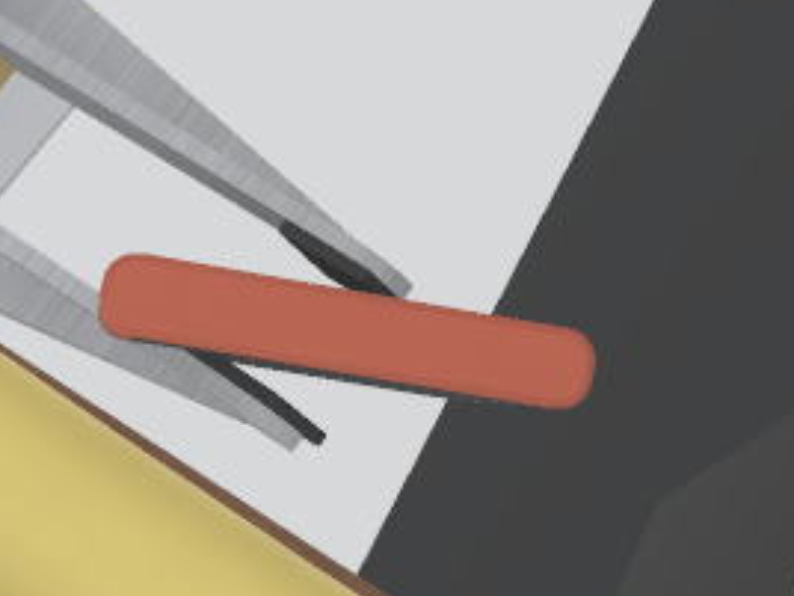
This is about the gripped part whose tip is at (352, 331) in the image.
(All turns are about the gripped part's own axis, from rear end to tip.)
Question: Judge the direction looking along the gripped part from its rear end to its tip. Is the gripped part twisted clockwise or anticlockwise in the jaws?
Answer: clockwise
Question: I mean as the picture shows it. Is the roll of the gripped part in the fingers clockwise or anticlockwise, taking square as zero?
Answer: anticlockwise
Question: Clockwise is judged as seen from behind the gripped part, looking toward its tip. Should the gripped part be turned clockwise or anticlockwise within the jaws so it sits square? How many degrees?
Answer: 26° anticlockwise
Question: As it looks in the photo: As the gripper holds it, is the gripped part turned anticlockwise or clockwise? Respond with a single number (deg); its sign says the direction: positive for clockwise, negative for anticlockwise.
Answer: -26
